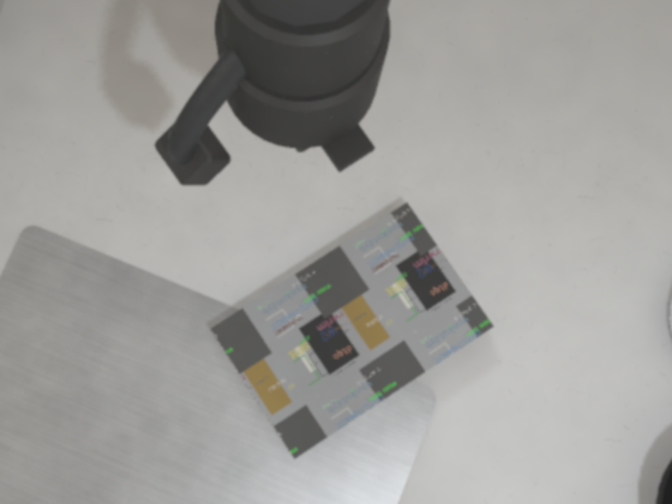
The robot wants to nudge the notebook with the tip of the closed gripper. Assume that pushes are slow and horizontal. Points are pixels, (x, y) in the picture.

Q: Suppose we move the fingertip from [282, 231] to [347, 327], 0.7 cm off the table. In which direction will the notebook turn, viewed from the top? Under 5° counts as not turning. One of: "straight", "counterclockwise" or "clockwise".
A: straight
